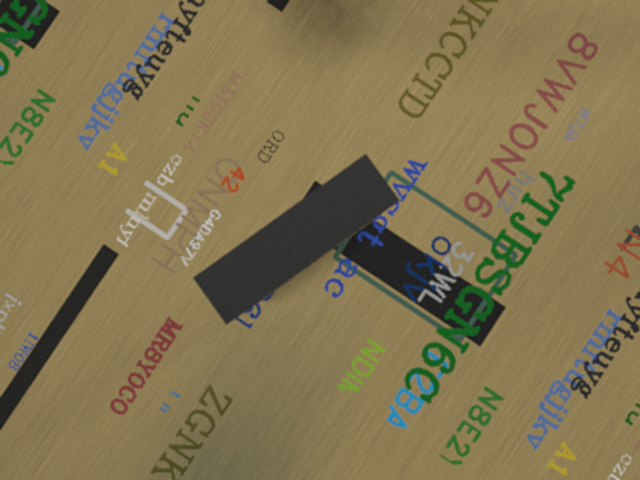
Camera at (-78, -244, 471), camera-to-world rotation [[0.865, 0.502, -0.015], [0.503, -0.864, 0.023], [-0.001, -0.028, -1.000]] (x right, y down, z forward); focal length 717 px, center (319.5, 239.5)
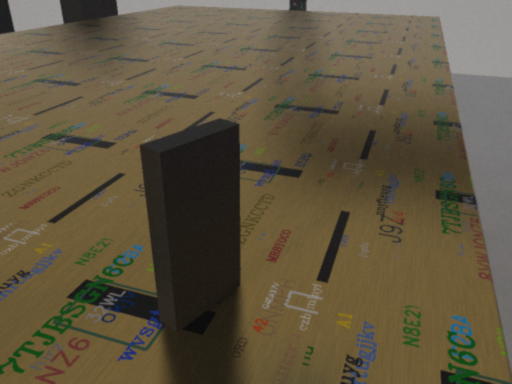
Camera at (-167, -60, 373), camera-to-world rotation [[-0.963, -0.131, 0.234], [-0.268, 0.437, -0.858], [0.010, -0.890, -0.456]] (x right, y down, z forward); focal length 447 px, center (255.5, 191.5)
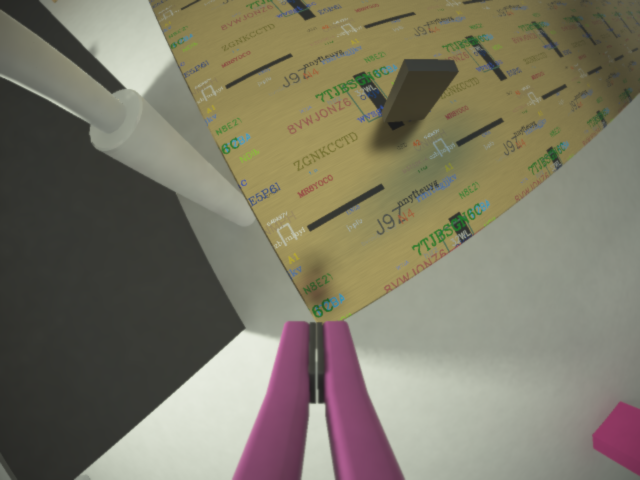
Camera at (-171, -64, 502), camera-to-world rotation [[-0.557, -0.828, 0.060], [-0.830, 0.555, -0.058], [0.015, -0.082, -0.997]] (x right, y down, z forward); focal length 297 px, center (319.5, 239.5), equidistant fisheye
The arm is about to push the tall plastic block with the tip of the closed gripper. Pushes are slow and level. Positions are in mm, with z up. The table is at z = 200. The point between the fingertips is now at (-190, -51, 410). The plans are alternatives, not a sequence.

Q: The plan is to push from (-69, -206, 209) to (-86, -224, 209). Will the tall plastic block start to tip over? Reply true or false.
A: false

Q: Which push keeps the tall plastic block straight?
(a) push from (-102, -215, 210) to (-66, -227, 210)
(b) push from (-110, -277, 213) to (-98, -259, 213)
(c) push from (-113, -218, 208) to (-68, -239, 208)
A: (b)
